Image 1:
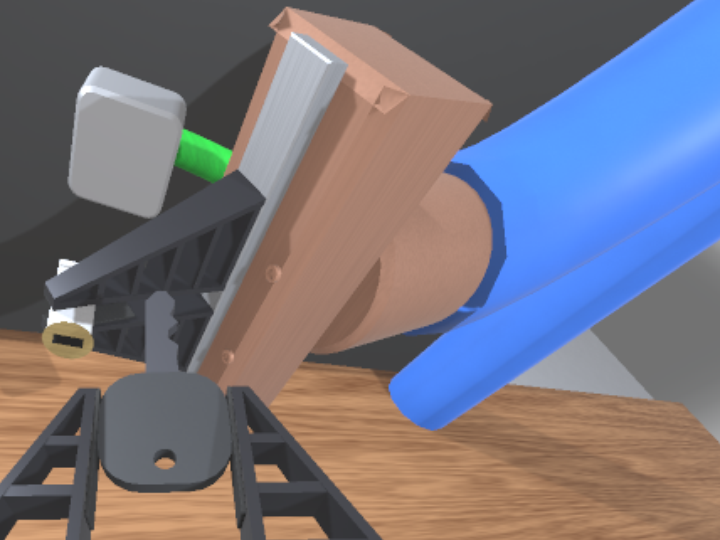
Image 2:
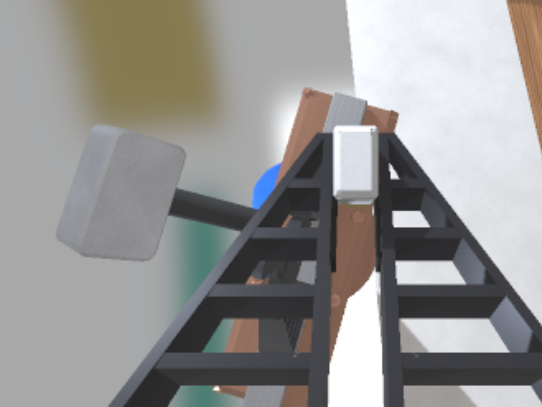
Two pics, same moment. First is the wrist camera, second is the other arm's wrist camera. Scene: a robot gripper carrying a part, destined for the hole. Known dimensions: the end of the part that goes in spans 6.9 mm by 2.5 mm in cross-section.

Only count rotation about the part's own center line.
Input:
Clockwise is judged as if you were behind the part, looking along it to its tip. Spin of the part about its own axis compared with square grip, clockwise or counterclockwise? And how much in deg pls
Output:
0.0°
